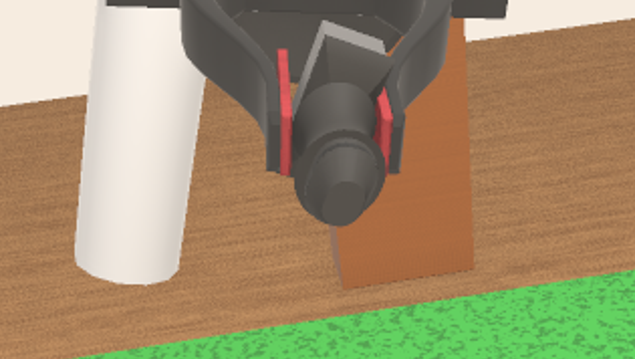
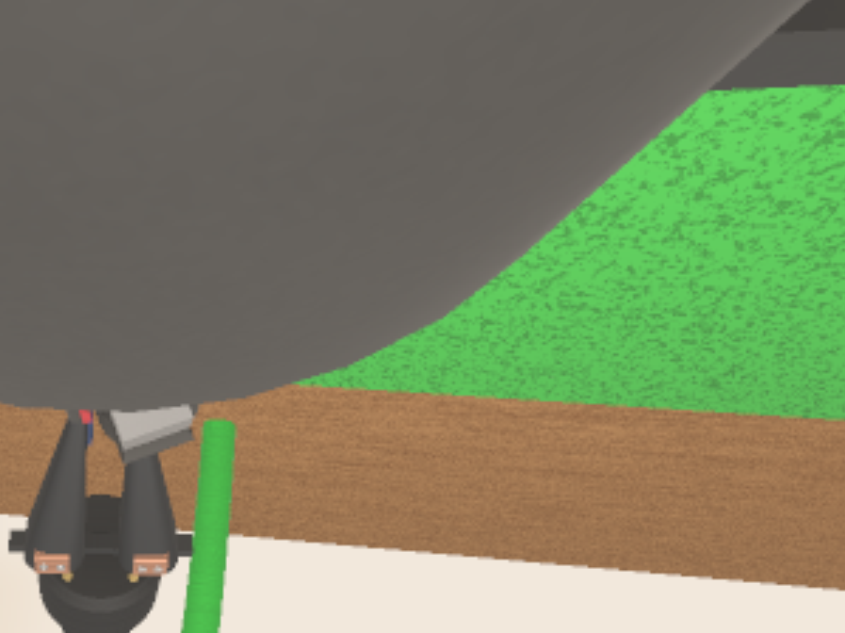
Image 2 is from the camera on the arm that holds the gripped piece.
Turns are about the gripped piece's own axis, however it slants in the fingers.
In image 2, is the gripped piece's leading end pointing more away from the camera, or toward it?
Away
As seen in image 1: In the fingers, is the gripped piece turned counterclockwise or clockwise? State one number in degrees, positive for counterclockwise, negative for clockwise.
-17.4
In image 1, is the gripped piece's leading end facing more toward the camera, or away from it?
Toward
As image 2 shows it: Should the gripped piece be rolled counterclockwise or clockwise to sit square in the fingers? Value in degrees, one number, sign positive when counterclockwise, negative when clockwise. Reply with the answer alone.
-17.4
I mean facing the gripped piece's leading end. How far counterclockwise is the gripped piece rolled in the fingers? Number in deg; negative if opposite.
-17.4
